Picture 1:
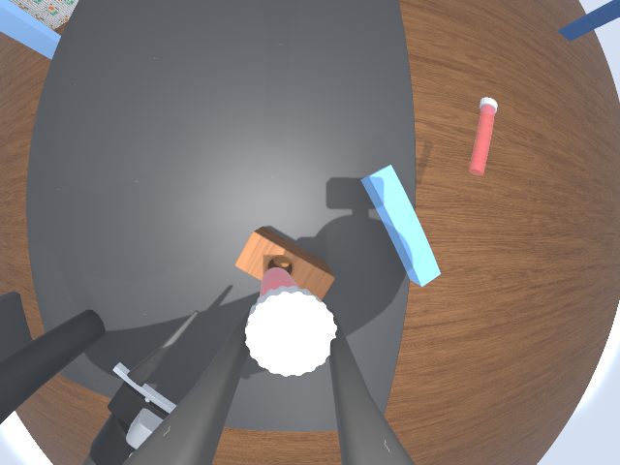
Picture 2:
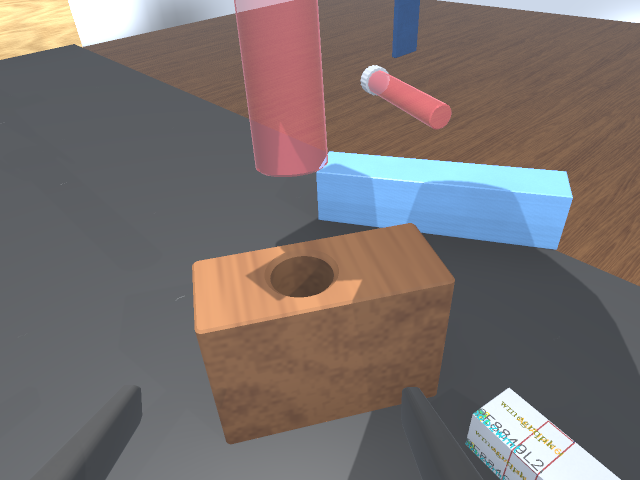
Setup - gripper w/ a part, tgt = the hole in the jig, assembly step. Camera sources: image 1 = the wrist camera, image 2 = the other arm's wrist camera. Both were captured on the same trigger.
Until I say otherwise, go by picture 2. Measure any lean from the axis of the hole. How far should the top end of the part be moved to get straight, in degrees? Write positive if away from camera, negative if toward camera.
-11°
